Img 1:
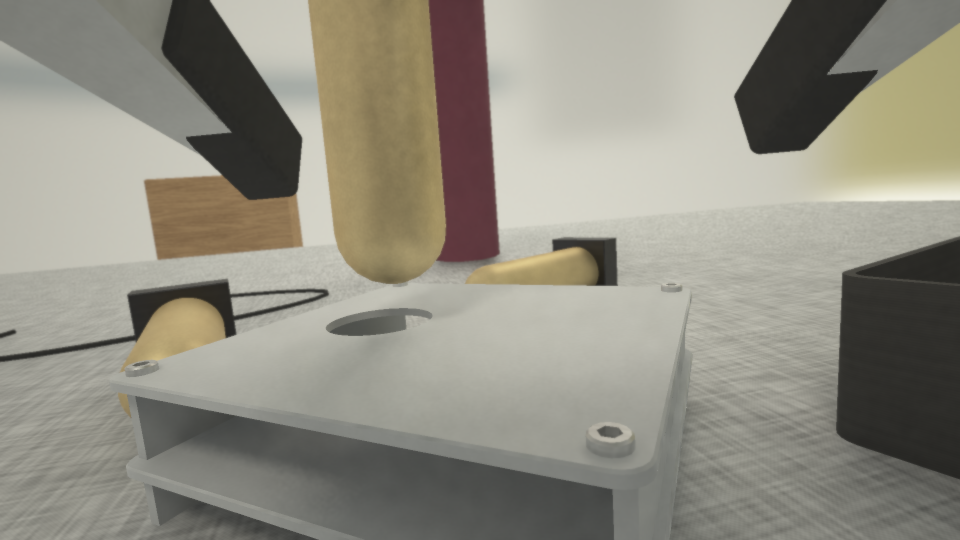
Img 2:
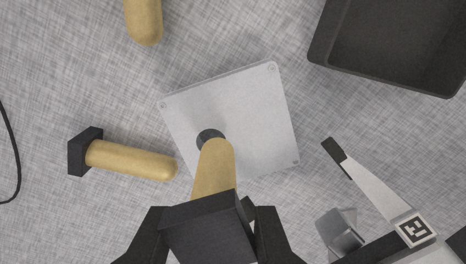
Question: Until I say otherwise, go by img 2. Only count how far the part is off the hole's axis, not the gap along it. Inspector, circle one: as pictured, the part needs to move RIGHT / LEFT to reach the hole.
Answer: Left
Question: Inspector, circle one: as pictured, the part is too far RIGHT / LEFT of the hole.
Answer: Right
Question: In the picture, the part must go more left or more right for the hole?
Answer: More left
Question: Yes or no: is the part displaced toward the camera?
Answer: Yes
